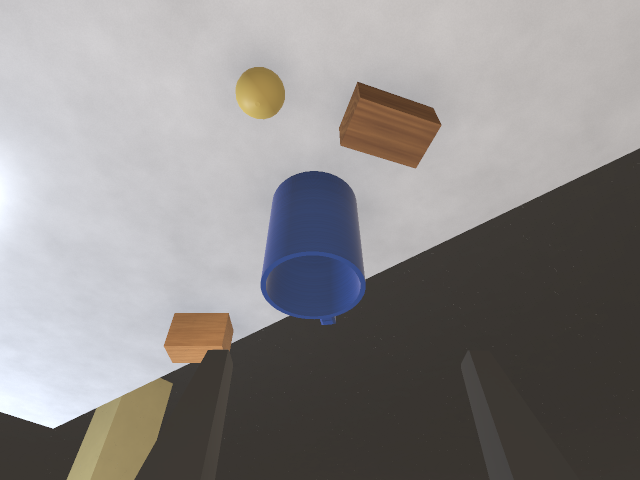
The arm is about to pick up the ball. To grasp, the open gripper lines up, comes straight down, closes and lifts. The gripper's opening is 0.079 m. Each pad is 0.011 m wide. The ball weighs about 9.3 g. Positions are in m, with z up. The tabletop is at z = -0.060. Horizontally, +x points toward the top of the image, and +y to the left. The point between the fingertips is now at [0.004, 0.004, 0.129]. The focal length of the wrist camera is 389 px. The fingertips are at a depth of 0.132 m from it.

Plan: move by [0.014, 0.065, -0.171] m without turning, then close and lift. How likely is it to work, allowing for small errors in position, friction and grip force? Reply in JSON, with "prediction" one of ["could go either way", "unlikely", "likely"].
{"prediction": "could go either way"}

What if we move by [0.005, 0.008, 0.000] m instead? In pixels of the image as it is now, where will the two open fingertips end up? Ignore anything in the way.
[203, 348] and [442, 349]

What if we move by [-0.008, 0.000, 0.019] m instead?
[224, 424] and [474, 425]

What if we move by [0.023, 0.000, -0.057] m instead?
[245, 200] and [440, 200]
